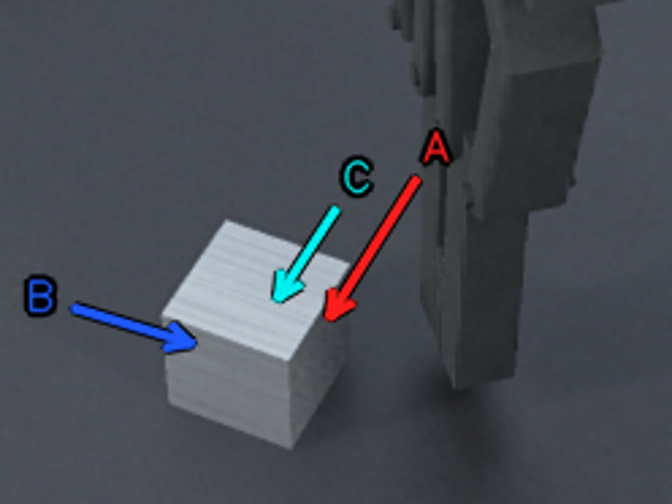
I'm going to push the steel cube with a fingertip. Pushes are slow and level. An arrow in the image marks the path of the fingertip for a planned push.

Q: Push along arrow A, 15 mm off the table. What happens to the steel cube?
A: It slides, and turns clockwise by about 35° (seen from above).
